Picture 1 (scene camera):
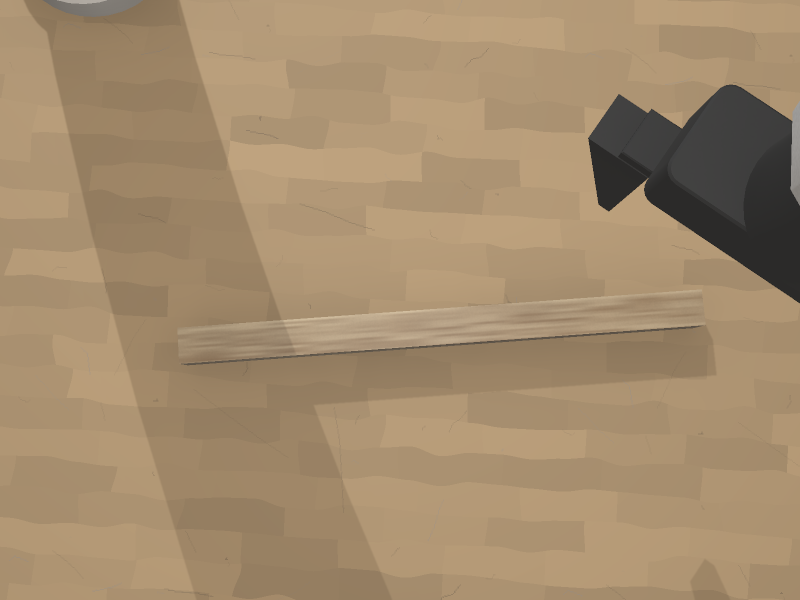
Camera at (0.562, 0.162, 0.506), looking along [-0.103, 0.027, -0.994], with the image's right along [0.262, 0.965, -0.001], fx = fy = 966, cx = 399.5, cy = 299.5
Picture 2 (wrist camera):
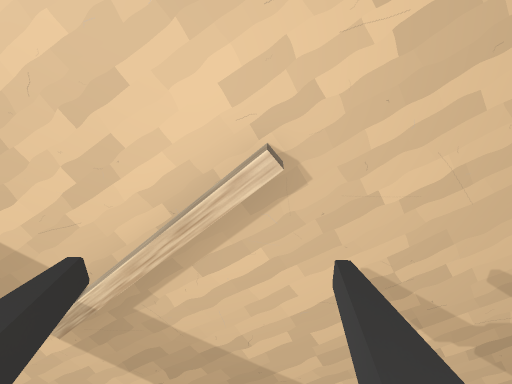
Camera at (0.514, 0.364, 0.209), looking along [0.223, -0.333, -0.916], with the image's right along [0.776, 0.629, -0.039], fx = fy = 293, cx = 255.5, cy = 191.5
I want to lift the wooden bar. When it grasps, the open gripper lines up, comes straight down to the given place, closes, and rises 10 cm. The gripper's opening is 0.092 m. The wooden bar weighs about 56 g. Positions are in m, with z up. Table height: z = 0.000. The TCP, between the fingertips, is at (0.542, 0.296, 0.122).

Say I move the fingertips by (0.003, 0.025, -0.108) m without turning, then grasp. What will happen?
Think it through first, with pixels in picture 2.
Open fingertips: (196, 148) and (331, 147)
Their height above the table: 0.014 m
Way in: clear.
The fingers overlap it by 0.005 m from their tips.
They only catch its edge, so the first finger pushes it aside.
Answer: A finger catches its edge, and pushes it aside.
